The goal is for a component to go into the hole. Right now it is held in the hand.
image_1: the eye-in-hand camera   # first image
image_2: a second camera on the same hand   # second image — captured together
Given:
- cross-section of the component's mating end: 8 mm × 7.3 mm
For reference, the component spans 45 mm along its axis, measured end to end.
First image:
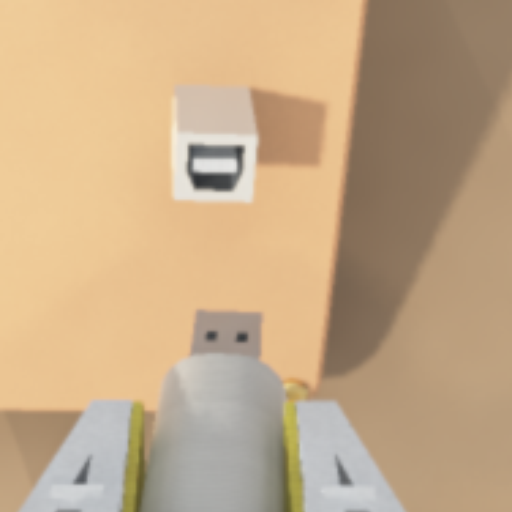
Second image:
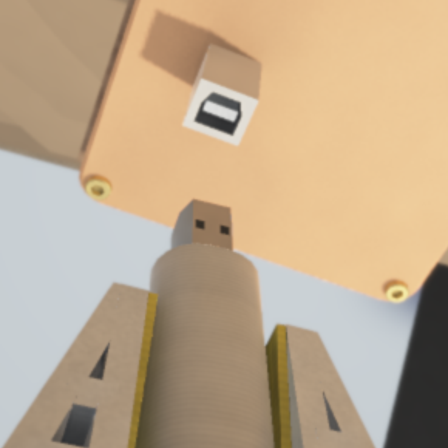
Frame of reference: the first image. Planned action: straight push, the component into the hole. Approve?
No. Tilt the component's tail end 6 degrees right, pivoting on its tip. Turn it 3 degrees clockwise, as seen from its tail end. Move the component 0.5 mm right and 2.7 mm to the near side. Then push it straight in.
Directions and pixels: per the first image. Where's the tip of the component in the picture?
(228, 335)
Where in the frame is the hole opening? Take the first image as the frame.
(215, 168)
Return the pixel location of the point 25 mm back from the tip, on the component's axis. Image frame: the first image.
(216, 471)
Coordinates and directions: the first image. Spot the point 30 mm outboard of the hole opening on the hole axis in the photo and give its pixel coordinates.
(227, 278)
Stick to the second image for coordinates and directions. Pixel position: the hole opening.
(220, 113)
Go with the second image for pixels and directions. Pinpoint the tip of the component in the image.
(204, 221)
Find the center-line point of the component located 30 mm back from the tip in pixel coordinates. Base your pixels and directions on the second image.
(204, 389)
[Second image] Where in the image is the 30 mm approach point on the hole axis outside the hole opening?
(203, 202)
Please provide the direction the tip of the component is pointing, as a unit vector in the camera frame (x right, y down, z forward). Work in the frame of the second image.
[-0.06, -0.56, 0.83]
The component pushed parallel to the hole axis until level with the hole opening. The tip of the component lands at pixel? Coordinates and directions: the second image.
(225, 101)
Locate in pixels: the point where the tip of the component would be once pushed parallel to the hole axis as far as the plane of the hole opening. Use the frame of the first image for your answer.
(213, 185)
